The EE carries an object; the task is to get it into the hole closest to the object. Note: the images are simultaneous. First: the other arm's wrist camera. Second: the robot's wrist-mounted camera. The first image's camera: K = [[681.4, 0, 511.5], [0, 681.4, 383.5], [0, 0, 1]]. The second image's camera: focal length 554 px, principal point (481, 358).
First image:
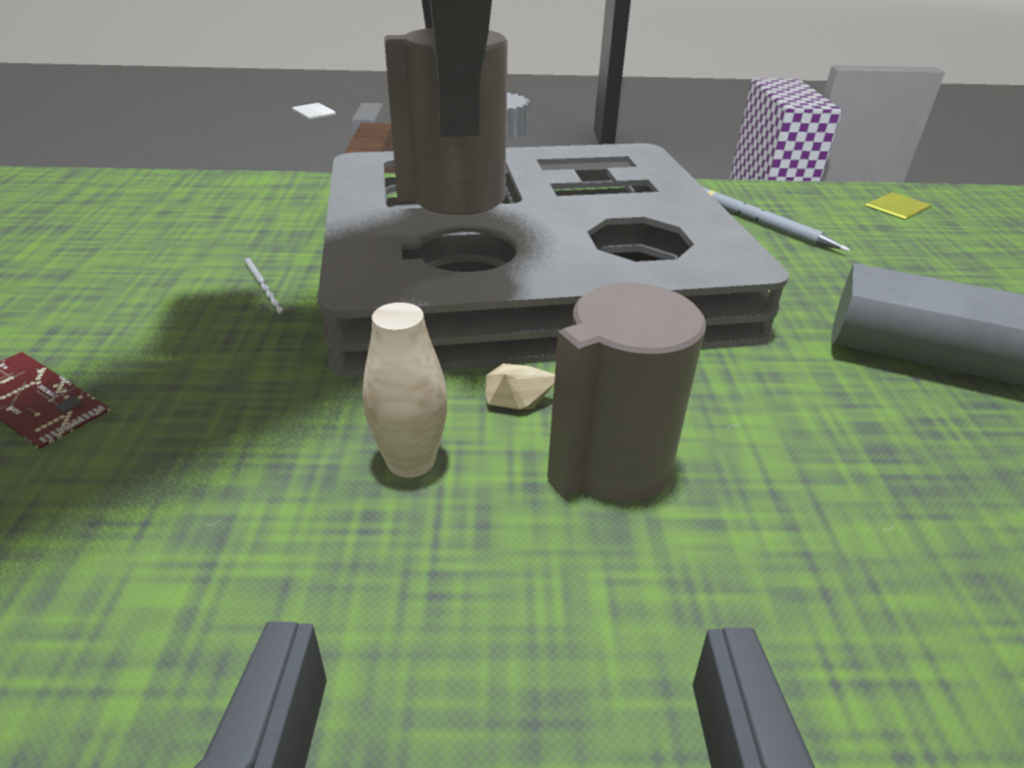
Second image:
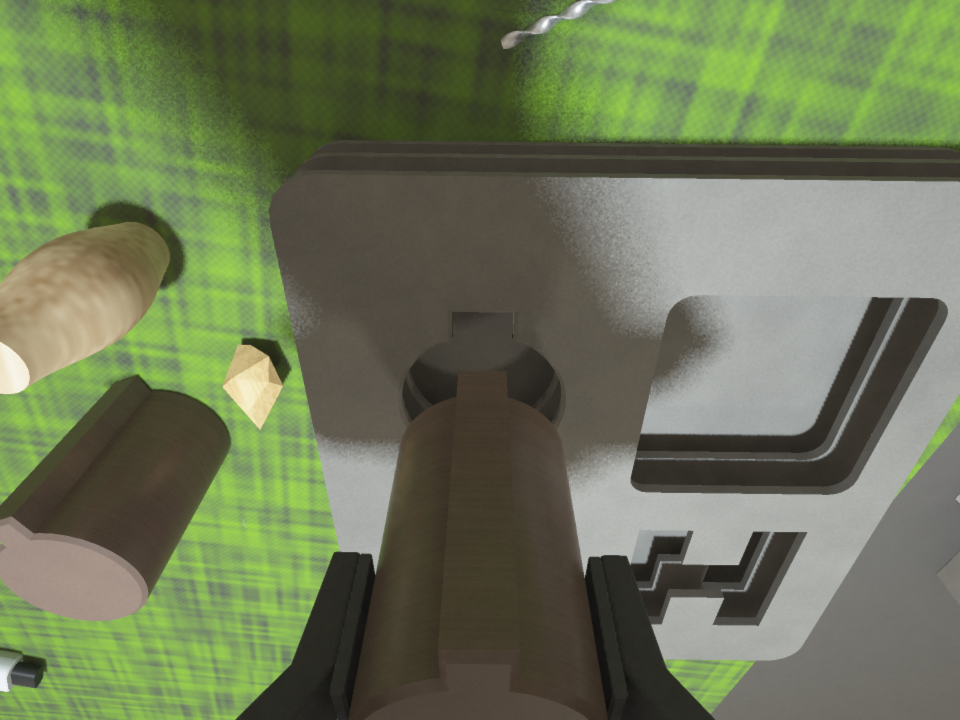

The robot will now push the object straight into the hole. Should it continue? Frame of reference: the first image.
Not yet. Move the object 3 mm to the right. Then guide it straight in.
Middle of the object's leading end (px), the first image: (458, 197)
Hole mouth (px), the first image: (466, 247)
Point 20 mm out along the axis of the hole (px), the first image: (465, 205)
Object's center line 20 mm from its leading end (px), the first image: (457, 151)
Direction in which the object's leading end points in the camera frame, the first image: [-0.02, 0.79, 0.61]
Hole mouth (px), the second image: (481, 404)
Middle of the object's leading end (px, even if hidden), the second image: (481, 455)
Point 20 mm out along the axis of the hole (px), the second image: (481, 453)
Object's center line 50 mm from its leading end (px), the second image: (478, 661)
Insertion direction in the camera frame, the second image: [0.01, -0.56, 0.83]
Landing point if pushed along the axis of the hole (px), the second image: (482, 395)
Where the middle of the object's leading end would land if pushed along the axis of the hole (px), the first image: (460, 247)
